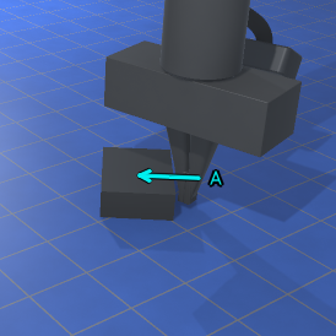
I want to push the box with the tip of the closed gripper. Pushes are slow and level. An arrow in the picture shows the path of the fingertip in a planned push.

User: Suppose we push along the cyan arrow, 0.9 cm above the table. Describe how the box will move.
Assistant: It slides, and turns counterclockwise by about 30° (seen from above).
